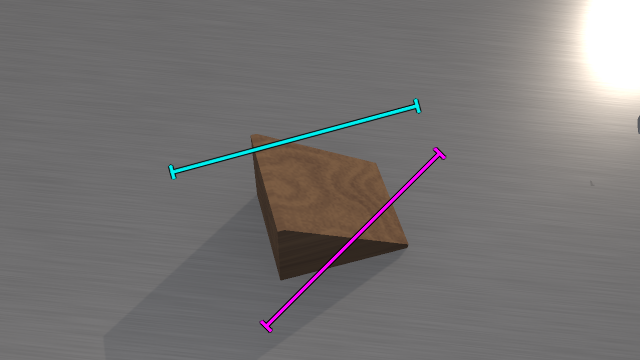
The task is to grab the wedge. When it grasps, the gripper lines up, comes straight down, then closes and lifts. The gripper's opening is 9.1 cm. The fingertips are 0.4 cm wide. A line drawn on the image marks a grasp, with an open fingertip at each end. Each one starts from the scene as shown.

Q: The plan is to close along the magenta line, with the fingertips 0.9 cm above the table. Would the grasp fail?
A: Yes.

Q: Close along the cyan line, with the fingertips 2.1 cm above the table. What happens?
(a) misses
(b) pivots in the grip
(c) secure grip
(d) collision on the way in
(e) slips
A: a
